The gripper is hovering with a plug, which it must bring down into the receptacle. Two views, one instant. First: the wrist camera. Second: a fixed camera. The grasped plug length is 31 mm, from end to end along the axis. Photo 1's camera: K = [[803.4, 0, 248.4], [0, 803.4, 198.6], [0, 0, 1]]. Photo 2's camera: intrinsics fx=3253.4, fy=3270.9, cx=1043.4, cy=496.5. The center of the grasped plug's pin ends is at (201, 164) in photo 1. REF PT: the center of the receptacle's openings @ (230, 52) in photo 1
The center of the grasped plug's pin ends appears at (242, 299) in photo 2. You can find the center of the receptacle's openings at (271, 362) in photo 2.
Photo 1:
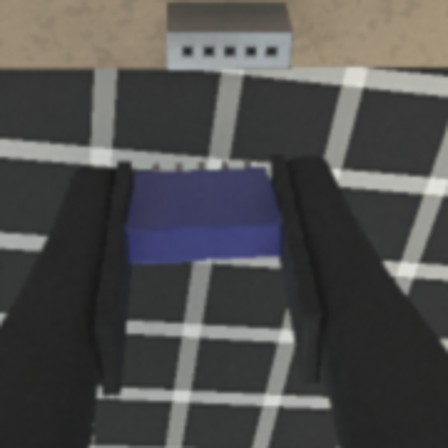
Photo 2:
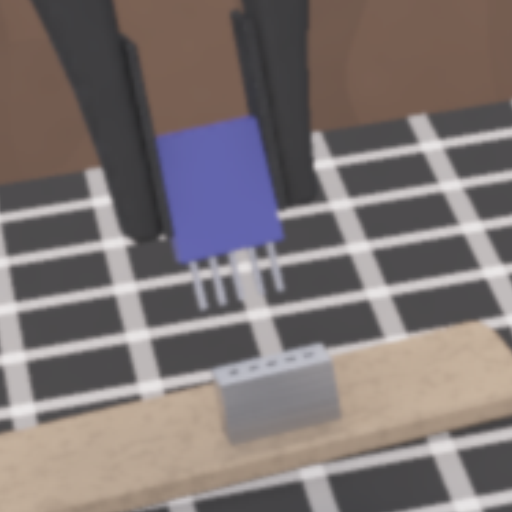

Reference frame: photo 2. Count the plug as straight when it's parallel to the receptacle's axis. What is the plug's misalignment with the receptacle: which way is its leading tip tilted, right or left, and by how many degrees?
Right, 3 degrees
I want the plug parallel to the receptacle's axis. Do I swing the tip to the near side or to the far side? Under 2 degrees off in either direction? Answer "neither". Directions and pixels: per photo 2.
Far side
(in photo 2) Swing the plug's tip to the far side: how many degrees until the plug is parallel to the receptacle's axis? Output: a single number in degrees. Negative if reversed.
16
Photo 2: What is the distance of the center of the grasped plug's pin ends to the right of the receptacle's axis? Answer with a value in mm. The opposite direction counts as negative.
-3.2
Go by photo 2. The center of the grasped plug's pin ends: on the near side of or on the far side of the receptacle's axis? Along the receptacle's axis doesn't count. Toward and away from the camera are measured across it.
Near side
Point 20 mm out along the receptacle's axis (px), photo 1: (237, 112)
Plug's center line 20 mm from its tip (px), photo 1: (203, 211)
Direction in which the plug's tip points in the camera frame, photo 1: [-0.07, -0.34, 0.94]
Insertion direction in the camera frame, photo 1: [-0.07, -0.59, 0.81]
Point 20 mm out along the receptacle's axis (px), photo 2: (254, 263)
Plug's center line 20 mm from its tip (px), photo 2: (215, 189)
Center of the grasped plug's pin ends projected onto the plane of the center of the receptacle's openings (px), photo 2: (258, 391)
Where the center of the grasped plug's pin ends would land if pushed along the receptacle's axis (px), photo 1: (199, 106)
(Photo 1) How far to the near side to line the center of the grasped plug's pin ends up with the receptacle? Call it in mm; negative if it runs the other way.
9.7
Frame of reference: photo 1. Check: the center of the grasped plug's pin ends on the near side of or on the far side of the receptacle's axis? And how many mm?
9.7 mm to the far side
